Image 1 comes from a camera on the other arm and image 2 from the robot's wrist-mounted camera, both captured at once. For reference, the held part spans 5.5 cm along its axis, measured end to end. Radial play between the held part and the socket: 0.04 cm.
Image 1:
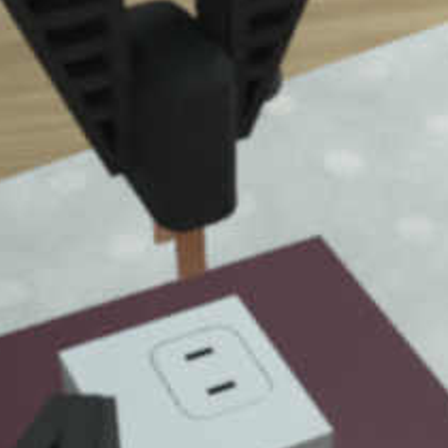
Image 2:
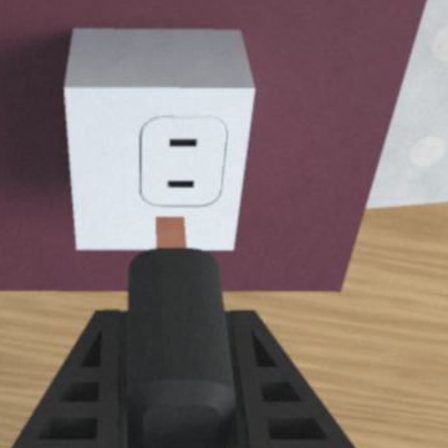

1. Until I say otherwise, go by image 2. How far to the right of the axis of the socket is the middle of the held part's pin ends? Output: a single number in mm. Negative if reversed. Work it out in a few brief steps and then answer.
Tip at (168, 240), socket at (181, 164)
Gap along the axis ≈ 34.0 mm
Pushed straight in, it lands at (164, 156)
Its miss has a component of 17.0 px to the left
Scale that way ≈ 3.81 px/mm
Offset = 17.0 / 3.81 = 4.5 mm
Answer: -4.5

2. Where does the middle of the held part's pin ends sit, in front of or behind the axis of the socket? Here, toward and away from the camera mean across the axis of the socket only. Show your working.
Image 2: tip at (168, 240), socket at (181, 164)
Image 1: tip at (180, 258), socket at (210, 370)
Let g be the gap along the axis, d the offset away from image 2's camera, and s the offset to the right in image 2
s ≈ -4.5 mm
In image 2 it looks 16.6 mm out along the axis: 0.55 g + 0.83 d + 0.02 s = 16.6
In image 1 it looks 24.6 mm out along the axis: 0.72 g - 0.62 d + 0.32 s = 24.6
Solving: g = 34.1 mm, d = -2.5 mm
Answer: in front

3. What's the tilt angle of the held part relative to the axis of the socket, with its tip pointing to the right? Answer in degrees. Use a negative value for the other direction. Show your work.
Tip at (168, 240)
50 mm back along its center line: (177, 425)
If it were straight, that would be at (178, 422)
The difference has a component of 0.6 px to the left
At about 5.69 px/mm, that's 0.6 / 5.69 = 0.1 mm
Its back end leans asin(0.1 / 50) = 0° that way
Answer: 0
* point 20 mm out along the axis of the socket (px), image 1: (206, 306)
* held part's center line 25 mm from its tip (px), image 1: (174, 164)
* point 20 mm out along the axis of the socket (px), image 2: (185, 210)
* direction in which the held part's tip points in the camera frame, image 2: [-0.01, -0.72, 0.69]
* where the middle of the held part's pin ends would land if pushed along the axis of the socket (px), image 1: (187, 371)
